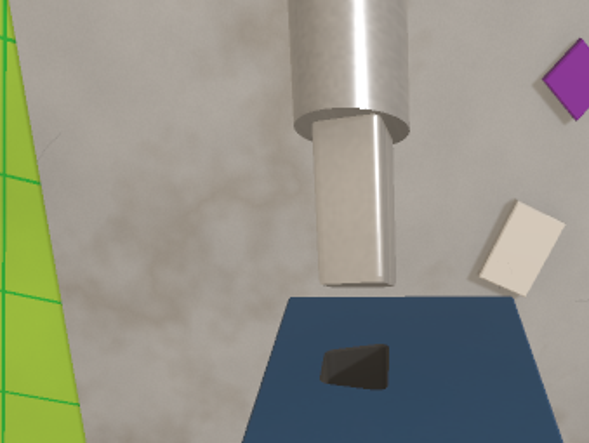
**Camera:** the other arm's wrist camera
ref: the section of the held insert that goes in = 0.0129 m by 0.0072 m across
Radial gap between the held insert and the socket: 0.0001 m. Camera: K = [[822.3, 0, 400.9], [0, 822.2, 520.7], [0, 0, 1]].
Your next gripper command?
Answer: Swing the held insert's rear end 21° toward the viewer, pivoting on its leading end. Twist it 6° anticlockwise, as seen from its rear end. Shift the held insert 0.6 mm to the left and 3.2 mm away from the viewer. Then push it straight in.
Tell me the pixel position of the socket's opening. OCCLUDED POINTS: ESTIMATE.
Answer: (355, 365)
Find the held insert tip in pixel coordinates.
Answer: (358, 285)
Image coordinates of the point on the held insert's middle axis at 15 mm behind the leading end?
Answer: (353, 136)
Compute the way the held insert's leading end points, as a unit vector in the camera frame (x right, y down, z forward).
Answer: [0.02, 0.97, 0.23]
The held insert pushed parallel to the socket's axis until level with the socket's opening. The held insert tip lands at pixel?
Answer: (361, 376)
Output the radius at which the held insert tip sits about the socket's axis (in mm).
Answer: 3.3
